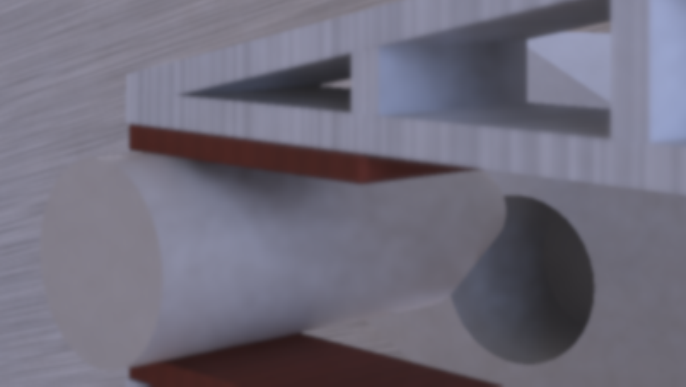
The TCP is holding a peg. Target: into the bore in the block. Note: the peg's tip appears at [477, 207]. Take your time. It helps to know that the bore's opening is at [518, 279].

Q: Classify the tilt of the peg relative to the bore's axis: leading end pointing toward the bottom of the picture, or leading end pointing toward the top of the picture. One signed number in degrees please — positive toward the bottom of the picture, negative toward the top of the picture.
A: 0
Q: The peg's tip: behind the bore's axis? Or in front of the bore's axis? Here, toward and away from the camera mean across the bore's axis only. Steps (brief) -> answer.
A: Leading end at [477, 207], bore at [518, 279]
Gap along the axis ≈ 8.9 mm
Pushed straight in, it lands at [524, 200]
Its miss has a component of 21.2 px toward the viewer
Scale that way ≈ 8.49 px/mm
Offset = 21.2 / 8.49 = 2.5 mm
=> in front
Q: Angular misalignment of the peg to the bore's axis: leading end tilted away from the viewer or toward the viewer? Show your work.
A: If it were straight, the peg would be seen about 33° from end-on
It's seen about 41° from end-on
Its back end leans 41 - 33 = 8° away from the viewer, so its leading end points toward the viewer
=> toward
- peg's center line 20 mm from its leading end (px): [329, 229]
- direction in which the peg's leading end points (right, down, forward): [0.77, 0.00, 0.64]
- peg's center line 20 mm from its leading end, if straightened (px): [355, 223]
